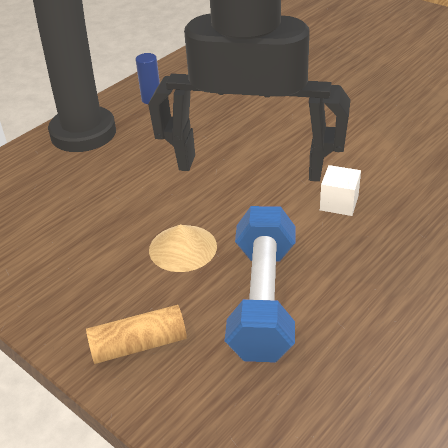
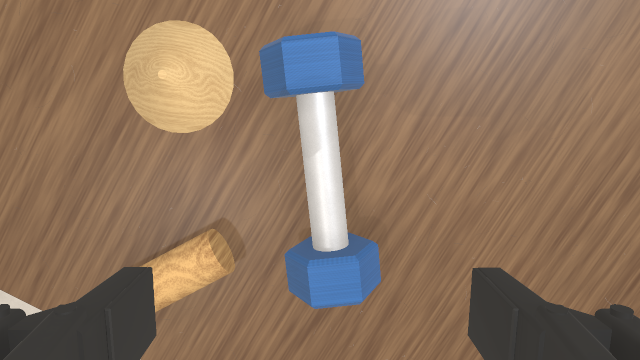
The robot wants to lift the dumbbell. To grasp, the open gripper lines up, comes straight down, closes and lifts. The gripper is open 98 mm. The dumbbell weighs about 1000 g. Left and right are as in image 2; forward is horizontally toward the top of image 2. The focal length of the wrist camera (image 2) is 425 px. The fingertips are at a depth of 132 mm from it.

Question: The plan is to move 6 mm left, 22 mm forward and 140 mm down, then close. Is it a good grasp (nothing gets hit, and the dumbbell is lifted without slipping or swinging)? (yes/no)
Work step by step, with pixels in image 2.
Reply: Open fingertips: (225, 167) and (382, 168)
Their height above the table: 37 mm
Way in: clear.
The fingers overlap it by 3 mm from their tips.
They meet a corner or a slope.
That's too steep for friction to hold.
Answer: no
